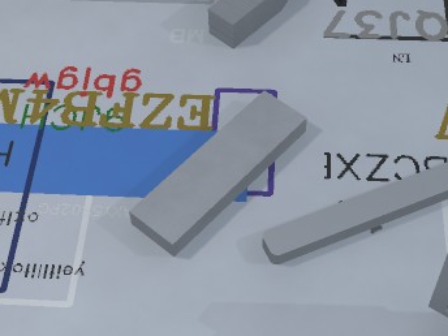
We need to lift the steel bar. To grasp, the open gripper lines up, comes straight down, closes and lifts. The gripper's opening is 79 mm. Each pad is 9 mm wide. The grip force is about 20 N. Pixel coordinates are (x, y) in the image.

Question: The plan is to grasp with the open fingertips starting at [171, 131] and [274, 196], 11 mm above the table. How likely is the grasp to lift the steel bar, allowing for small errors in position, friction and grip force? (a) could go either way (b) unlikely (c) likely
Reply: a
